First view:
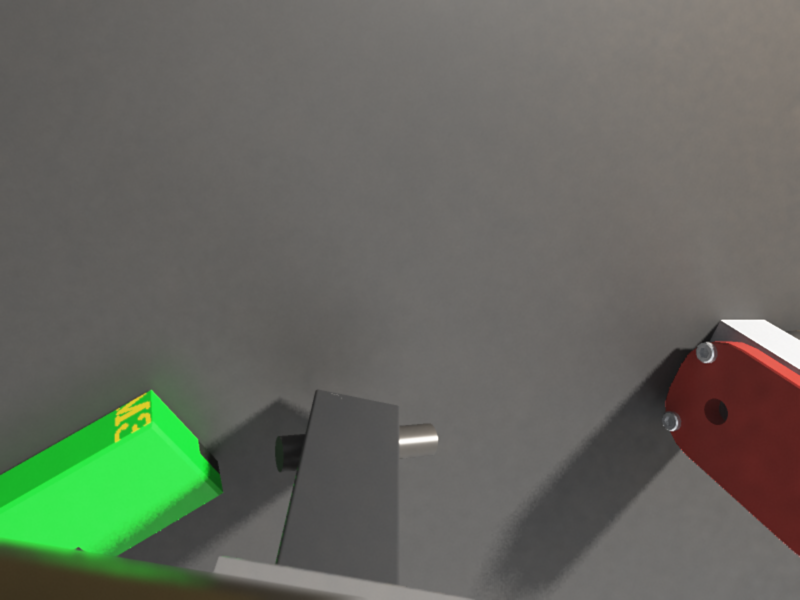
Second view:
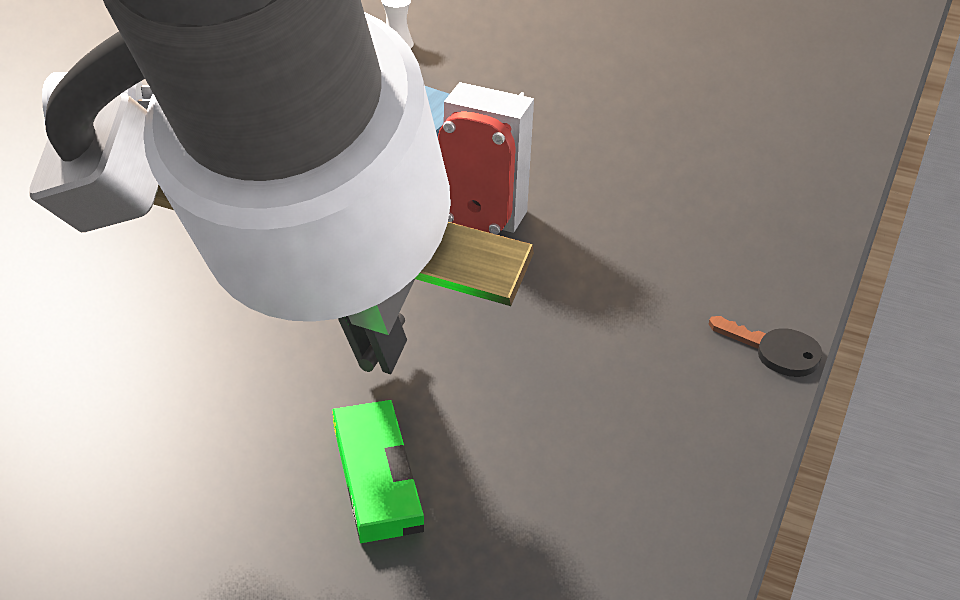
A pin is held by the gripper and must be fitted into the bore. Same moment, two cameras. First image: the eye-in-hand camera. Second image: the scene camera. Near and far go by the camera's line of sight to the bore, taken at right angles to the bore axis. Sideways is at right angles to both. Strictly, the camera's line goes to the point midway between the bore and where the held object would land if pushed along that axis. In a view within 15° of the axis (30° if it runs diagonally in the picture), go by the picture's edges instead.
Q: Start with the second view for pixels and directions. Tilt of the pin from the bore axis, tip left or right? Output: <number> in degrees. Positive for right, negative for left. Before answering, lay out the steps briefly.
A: Tip at (398, 318)
20 mm back along its center line: (376, 350)
If it were straight, that would be at (376, 350)
The difference has a component of 0.0 px left
At about 2.71 px/mm, that's 0.0 / 2.71 = 0.0 mm
Its back end leans asin(0.0 / 20) = 0° that way
Final answer: 0
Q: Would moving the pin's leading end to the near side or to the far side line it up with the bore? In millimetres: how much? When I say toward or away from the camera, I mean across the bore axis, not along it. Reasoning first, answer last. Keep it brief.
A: The second view: tip at (398, 318), bore at (474, 206)
The first view: tip at (430, 439), bore at (715, 411)
Let g be the gap along the axis, d the offset away from the second view's camera, and s the offset to the right in the second view
s ≈ 0.0 mm
In the second view it looks 51.4 mm out along the axis: 0.64 g + 0.77 d = 51.4
In the first view it looks -0.1 mm across the axis (down is positive): -0.93 d + 0.36 s = -0.1
Solving: g = 80.2 mm, d = 0.1 mm
Final answer: 0.1 mm to the near side
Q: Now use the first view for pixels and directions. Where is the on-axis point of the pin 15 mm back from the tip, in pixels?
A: (356, 446)
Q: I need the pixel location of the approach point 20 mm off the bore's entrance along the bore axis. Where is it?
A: (657, 417)
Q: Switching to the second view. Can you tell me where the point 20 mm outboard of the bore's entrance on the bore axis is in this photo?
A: (456, 232)
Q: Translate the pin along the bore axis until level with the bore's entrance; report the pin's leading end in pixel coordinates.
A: (474, 206)
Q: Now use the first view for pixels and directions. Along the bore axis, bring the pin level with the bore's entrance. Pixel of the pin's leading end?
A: (715, 411)
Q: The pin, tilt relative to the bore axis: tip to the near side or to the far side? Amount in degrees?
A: 0°
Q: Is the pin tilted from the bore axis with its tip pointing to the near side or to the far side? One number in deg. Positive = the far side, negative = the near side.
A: 0
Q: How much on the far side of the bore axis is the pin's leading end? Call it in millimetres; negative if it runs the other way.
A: 0.0
